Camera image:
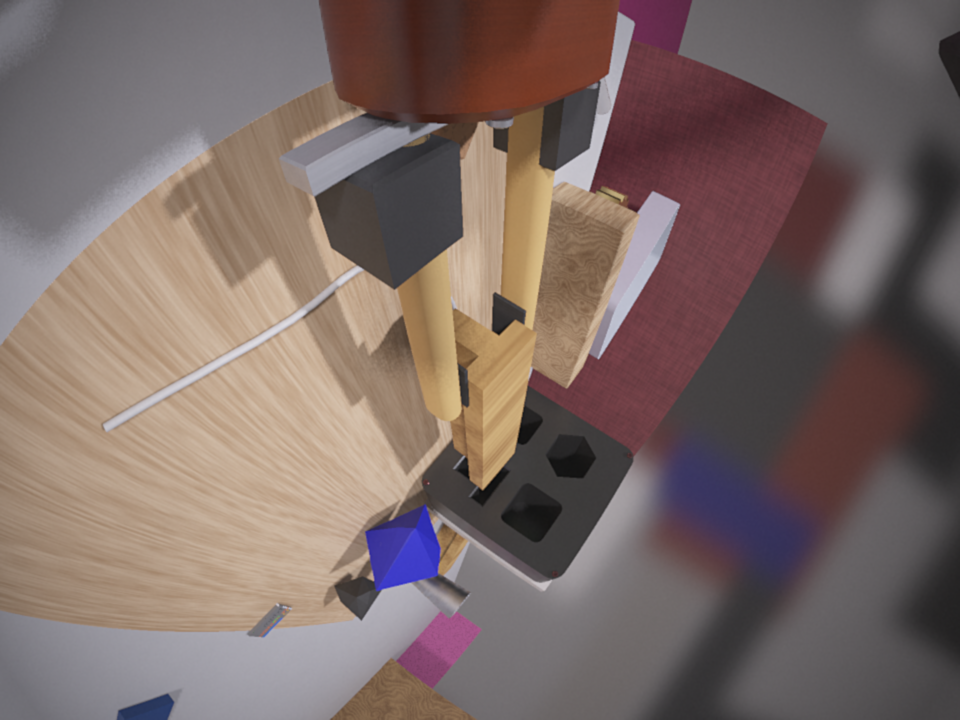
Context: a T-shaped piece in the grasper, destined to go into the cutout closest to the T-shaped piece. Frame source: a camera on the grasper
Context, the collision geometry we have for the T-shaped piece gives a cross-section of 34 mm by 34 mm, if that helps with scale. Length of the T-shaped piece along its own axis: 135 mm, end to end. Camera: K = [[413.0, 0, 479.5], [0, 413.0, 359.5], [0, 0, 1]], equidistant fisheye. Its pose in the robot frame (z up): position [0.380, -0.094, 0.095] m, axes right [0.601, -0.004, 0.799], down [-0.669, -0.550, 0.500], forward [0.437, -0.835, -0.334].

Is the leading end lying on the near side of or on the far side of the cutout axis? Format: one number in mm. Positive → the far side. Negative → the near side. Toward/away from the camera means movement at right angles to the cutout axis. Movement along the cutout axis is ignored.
1.7

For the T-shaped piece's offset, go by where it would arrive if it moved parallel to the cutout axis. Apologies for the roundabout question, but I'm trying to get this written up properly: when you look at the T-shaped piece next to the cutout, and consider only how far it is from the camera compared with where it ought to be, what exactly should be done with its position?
Move it closer to the camera

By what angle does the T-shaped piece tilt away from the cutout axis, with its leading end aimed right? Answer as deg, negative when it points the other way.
0

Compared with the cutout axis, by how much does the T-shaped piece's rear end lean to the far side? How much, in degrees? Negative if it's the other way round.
0

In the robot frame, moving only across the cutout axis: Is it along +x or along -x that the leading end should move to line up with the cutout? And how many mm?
2.1 mm -x

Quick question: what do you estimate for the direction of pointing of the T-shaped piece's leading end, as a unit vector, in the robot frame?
[0.00, -1.00, 0.00]

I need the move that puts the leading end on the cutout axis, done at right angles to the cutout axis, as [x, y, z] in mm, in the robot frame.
[-2.1, 0.0, 0.0]

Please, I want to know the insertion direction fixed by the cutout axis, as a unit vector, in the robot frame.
[0.00, -1.00, 0.00]
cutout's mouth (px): (477,475)
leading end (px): (479,456)
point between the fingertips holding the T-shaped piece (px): (481,368)
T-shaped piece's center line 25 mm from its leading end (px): (478,442)
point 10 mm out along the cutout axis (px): (477,471)
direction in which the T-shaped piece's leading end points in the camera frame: [0.00, 0.55, 0.84]
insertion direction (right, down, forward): [0.00, 0.55, 0.84]
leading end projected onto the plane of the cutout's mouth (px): (479,472)
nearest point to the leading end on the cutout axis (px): (477,458)
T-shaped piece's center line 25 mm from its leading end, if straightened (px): (478,442)
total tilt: 0 degrees
